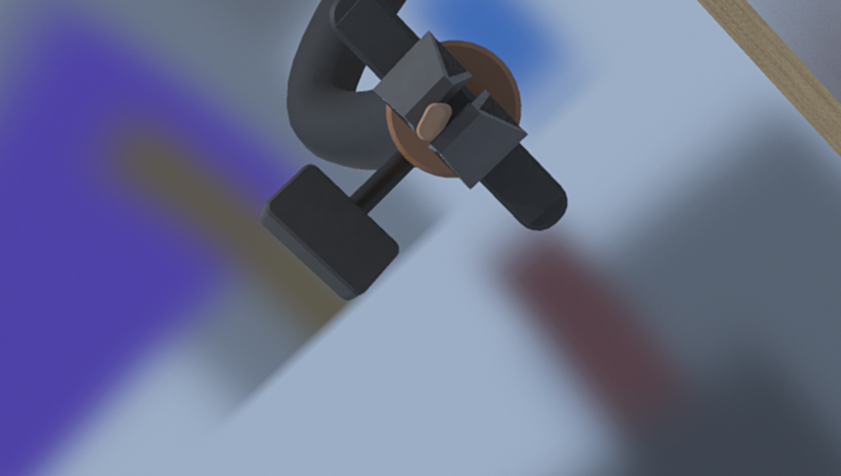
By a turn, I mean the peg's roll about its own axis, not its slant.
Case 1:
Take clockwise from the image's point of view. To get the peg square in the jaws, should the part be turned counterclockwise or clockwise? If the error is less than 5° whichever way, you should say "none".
Clockwise
